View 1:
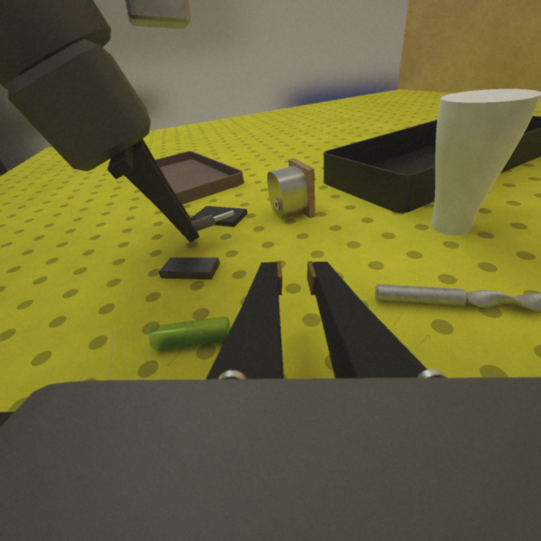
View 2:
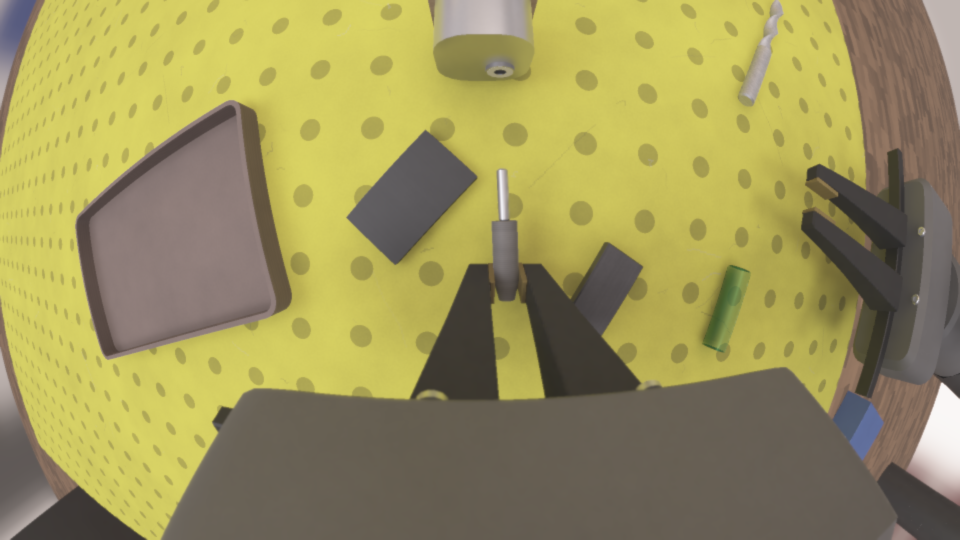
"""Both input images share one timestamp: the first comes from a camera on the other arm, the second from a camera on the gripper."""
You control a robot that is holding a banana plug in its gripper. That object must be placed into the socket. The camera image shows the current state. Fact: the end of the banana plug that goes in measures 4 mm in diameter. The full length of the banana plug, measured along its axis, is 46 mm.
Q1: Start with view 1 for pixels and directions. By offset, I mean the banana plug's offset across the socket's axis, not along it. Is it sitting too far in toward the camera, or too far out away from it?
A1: Too far in toward the camera

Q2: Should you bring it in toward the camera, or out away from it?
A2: Out away from it

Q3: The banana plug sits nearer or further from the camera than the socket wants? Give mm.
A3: Nearer, 0.9 mm.

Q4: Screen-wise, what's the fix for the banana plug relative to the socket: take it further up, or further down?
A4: Take it further down on the screen.

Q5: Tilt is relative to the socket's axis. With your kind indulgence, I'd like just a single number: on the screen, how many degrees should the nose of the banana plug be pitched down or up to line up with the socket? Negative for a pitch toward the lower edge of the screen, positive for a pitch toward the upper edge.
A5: -4°
